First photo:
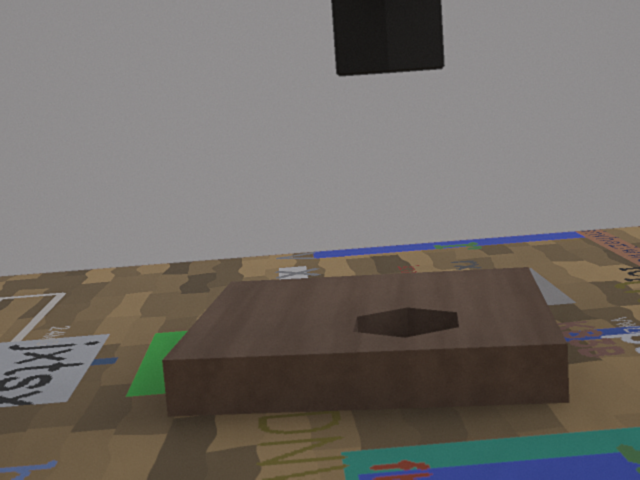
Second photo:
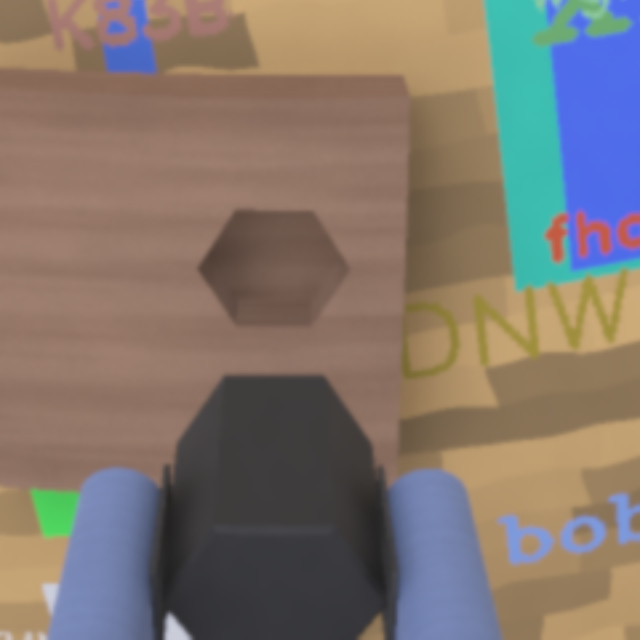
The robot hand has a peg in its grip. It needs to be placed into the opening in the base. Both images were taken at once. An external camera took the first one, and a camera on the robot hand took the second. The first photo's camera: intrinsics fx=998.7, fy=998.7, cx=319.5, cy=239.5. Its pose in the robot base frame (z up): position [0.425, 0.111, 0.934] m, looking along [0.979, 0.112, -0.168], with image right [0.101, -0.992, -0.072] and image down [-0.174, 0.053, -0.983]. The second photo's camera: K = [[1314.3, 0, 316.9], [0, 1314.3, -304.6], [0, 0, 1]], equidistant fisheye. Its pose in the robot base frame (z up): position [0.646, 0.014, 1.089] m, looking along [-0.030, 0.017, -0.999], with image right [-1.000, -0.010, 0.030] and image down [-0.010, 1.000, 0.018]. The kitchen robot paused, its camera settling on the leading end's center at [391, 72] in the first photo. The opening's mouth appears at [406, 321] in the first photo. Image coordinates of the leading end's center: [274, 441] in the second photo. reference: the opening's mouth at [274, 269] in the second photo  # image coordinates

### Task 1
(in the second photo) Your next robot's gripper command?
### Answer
It's lined up and straight, so slide it straight in.
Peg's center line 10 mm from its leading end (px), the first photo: [388, 25]
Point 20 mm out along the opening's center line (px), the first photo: [401, 234]
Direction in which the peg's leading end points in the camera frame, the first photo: [0.07, 0.98, 0.17]
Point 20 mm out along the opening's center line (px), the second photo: [273, 322]
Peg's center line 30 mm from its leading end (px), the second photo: [274, 574]
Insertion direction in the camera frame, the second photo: [-0.03, -0.02, 1.00]
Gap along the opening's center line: 55.8 mm
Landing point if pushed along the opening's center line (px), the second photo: [274, 269]
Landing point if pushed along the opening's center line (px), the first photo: [406, 321]
